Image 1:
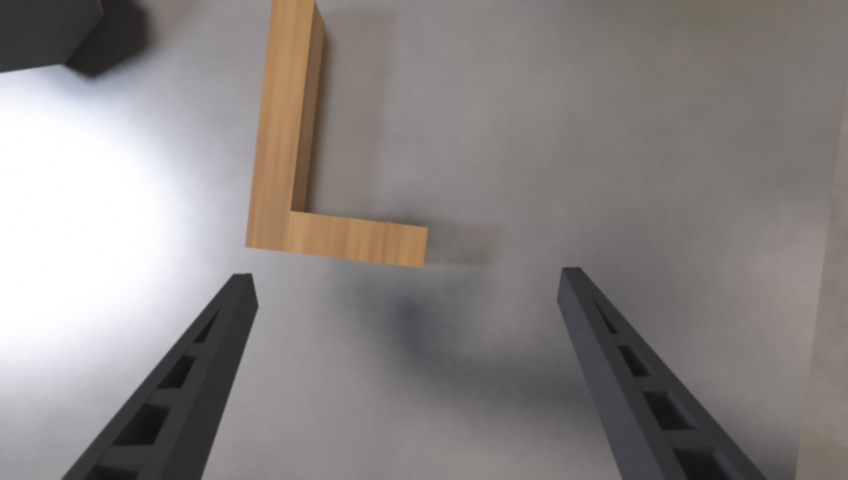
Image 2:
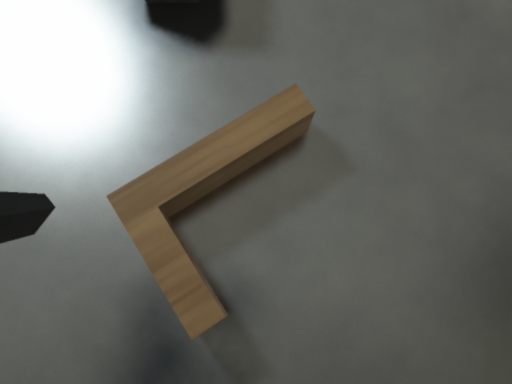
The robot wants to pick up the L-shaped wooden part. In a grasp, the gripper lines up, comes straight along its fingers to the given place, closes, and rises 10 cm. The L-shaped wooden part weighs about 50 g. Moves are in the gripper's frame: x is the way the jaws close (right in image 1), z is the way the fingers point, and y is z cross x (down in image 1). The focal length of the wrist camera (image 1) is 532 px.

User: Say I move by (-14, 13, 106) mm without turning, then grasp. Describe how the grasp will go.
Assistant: A finger hits the L-shaped wooden part on the way in.
